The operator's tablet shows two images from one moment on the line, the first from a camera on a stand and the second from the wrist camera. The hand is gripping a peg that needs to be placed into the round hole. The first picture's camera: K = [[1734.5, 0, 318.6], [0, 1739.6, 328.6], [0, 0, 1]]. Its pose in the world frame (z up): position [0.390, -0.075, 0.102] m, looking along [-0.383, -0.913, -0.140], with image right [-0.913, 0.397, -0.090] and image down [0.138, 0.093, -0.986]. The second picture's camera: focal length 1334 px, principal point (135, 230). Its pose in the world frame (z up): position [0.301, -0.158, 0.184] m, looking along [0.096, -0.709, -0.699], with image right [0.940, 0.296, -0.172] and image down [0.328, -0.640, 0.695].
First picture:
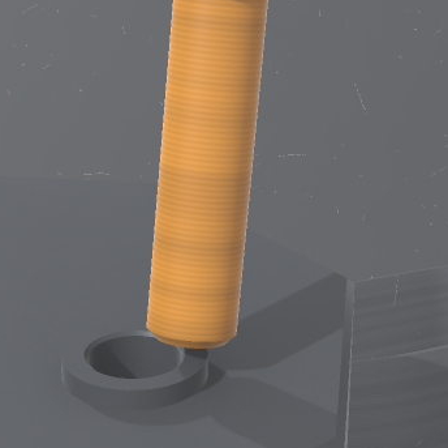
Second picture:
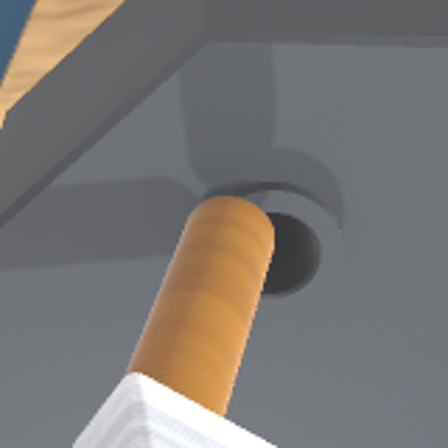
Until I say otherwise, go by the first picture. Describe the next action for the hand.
Swing the peg's tail end 5° to the left and 13° nearer to the camera, pivoting on its leading end. Shift the peg 6.5 mm to the left. Then slide it straight in.
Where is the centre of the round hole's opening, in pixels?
(134, 354)
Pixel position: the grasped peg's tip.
(190, 339)
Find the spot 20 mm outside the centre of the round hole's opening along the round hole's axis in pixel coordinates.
(131, 195)
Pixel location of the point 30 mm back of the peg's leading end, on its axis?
(213, 79)
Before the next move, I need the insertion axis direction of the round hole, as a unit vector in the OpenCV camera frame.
[-0.03, 0.89, 0.46]
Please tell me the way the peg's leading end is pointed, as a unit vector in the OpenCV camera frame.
[-0.10, 0.96, 0.24]
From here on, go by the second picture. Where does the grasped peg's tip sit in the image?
(232, 229)
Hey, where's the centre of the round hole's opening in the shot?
(271, 255)
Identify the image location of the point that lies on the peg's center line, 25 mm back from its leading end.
(186, 359)
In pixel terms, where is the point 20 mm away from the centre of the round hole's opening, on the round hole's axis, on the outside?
(283, 340)
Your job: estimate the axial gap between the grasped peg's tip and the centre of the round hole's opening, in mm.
2.0 mm
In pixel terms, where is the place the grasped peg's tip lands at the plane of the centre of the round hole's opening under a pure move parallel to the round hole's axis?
(231, 222)
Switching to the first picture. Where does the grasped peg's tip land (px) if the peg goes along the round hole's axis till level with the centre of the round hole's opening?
(190, 354)
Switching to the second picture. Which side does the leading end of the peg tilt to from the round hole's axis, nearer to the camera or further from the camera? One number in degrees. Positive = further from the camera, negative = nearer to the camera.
-5
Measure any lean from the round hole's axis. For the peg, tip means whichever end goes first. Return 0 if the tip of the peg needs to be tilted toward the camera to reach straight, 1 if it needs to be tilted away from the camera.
1
